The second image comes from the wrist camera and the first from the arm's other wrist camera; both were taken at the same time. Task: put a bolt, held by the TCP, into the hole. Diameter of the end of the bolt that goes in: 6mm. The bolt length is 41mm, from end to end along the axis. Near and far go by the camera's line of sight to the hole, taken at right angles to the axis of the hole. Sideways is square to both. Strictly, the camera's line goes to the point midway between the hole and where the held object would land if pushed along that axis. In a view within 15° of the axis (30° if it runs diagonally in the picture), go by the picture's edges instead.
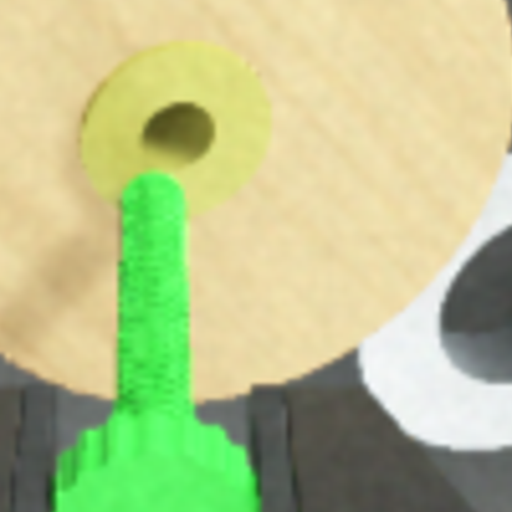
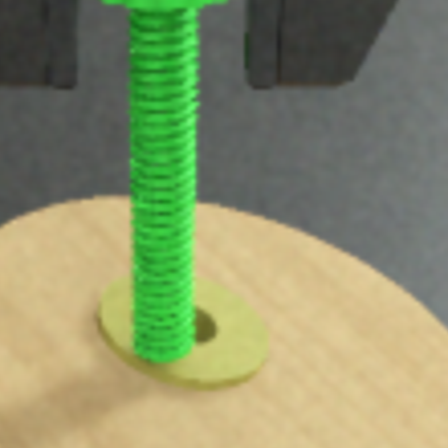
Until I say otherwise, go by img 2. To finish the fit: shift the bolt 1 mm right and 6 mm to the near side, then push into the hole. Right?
Not yet. That move goes the wrong way. Tilt the bolt's back end 14° right, pivoting on its tip. Shift the bolt 1 mm right and 6 mm to the far side. Then guide it straight in.
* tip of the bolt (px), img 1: [153, 198]
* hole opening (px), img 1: [178, 135]
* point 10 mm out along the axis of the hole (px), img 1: [208, 196]
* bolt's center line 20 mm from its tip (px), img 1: [153, 338]
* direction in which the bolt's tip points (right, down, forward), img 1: [0.00, -0.35, 0.94]
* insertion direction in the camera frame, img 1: [-0.24, -0.35, 0.90]
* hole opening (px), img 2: [184, 322]
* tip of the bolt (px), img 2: [162, 345]
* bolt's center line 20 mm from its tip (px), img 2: [162, 163]
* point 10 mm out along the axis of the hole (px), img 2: [210, 241]
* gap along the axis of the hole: 1 mm
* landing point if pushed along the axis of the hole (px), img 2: [160, 352]
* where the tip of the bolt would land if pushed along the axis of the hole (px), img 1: [151, 193]
